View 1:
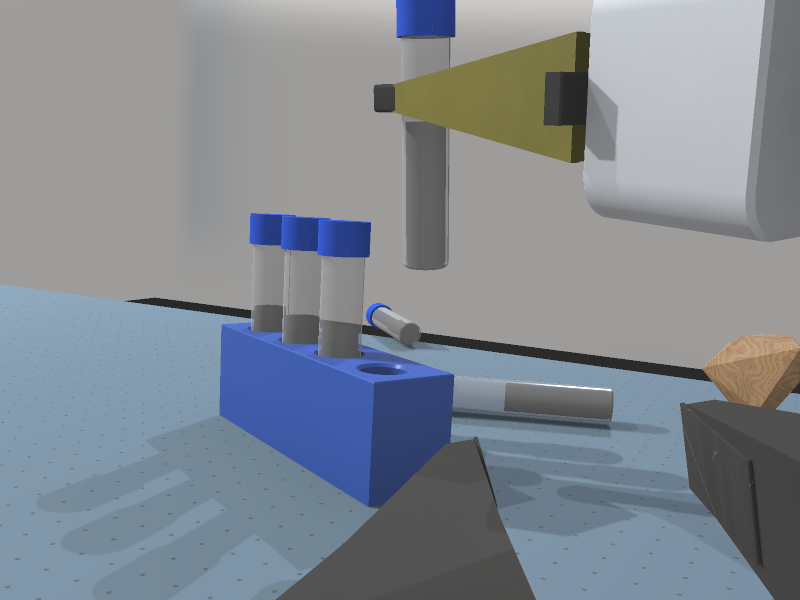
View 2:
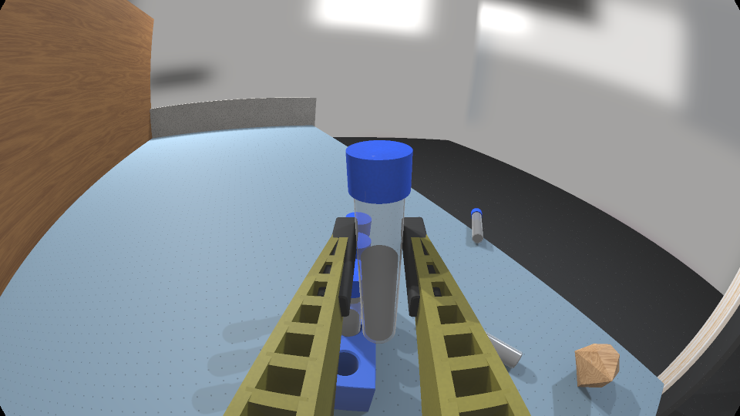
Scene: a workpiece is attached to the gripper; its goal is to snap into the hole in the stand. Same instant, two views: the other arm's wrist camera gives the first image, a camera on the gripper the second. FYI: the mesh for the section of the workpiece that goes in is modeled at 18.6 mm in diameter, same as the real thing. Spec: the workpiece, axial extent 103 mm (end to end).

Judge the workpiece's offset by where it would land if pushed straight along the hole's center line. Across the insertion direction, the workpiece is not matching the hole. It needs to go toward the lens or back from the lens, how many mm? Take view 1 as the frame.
Toward the lens, 10 mm.
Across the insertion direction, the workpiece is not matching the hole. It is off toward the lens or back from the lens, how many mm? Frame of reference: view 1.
Back from the lens, 10 mm.
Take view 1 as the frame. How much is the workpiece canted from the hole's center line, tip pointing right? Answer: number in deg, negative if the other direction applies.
3
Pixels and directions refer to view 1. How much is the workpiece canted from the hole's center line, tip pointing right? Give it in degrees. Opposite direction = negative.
3
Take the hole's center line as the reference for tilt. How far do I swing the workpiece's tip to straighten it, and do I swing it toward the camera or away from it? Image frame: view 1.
8°, toward the camera
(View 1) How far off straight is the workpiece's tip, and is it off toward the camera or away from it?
8°, away from the camera
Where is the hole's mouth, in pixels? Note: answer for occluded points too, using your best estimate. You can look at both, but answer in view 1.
(383, 368)
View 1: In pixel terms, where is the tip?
(425, 265)
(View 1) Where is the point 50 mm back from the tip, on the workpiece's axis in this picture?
(425, 140)
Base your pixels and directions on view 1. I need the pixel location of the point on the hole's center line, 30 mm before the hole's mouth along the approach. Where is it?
(387, 294)
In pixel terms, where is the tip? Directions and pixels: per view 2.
(379, 330)
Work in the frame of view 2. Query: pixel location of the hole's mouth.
(344, 362)
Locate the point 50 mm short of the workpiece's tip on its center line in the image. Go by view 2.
(379, 268)
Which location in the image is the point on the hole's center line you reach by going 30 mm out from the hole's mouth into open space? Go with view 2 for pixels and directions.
(346, 338)
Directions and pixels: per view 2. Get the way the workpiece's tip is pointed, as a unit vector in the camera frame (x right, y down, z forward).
[0.02, 0.86, 0.50]
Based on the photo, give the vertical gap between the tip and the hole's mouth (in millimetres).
41 mm
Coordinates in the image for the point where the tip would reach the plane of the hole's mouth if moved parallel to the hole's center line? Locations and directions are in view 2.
(371, 365)
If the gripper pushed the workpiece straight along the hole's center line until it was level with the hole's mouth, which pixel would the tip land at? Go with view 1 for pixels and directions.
(420, 365)
